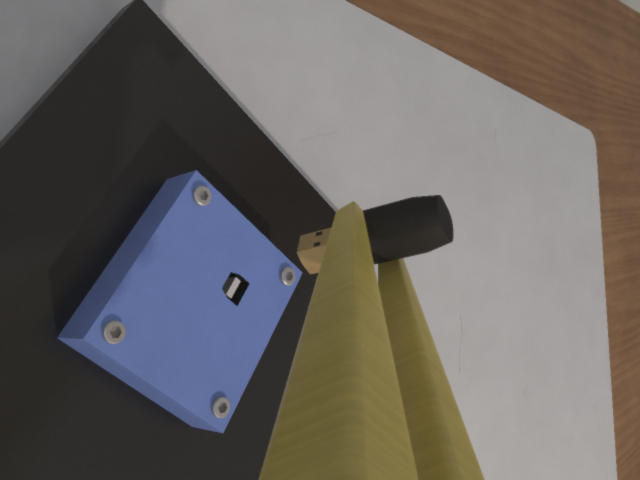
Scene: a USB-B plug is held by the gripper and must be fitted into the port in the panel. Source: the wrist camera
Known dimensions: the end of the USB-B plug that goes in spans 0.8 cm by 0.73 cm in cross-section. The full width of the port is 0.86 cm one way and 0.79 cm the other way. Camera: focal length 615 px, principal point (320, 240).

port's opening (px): (235, 287)
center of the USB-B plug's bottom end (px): (305, 253)
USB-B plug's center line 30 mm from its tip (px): (417, 225)
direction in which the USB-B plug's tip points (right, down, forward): [-0.87, 0.22, 0.43]
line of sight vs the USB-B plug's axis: 63 degrees
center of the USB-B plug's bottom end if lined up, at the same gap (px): (328, 281)
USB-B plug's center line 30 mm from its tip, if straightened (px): (400, 242)
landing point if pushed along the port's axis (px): (212, 264)

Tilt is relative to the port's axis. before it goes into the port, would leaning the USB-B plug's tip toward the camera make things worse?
yes

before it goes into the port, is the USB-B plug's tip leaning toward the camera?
yes

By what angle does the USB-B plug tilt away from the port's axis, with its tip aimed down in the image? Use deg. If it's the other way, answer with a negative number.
7

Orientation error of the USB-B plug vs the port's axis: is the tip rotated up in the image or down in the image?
down

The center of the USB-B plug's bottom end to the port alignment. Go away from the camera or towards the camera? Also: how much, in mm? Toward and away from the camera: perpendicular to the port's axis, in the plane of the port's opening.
away, 7.5 mm
